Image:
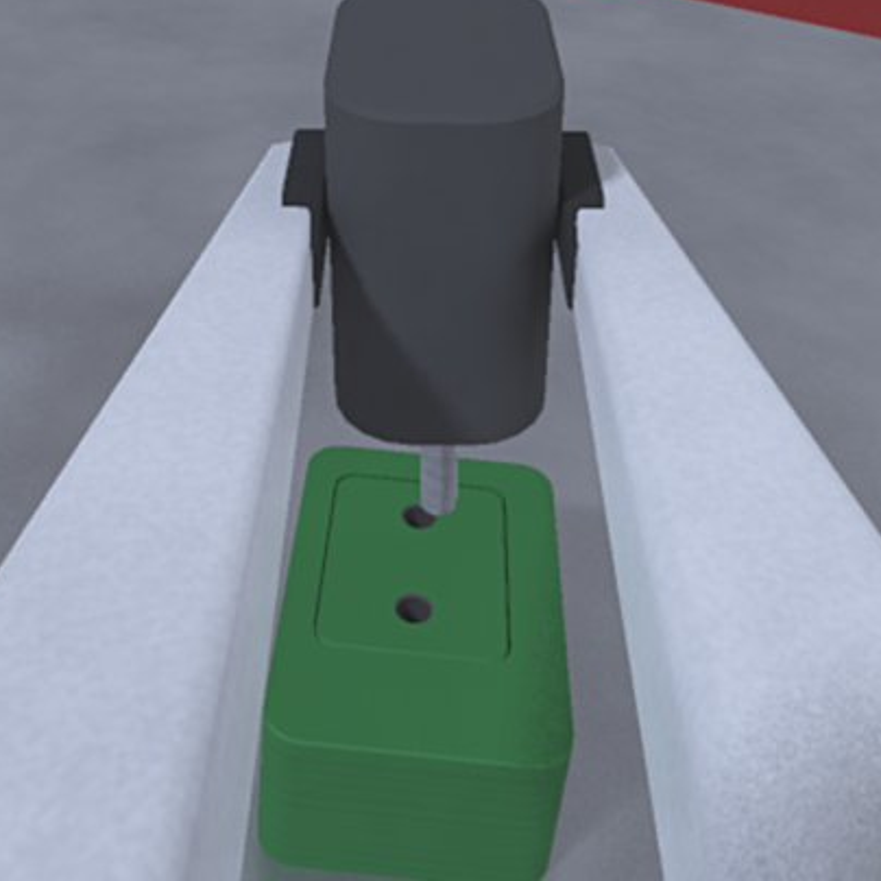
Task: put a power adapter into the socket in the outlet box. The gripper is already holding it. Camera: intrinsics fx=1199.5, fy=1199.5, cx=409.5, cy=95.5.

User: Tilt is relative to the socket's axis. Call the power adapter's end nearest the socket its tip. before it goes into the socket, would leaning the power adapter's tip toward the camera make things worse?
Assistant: no

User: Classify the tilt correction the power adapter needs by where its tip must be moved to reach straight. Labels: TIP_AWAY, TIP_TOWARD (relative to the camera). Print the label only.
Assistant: TIP_TOWARD

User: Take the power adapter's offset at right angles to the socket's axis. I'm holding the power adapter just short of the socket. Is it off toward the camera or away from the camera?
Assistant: It's off toward the camera.

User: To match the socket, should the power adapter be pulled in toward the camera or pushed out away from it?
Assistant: Pushed out

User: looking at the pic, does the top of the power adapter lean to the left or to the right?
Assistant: left

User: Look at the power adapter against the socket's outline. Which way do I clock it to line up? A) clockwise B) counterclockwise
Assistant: A

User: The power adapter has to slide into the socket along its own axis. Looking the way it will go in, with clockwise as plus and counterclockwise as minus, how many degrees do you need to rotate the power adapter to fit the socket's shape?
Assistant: +2°

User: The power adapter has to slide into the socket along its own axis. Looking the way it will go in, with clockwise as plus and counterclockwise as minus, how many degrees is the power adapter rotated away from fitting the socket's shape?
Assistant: -2°
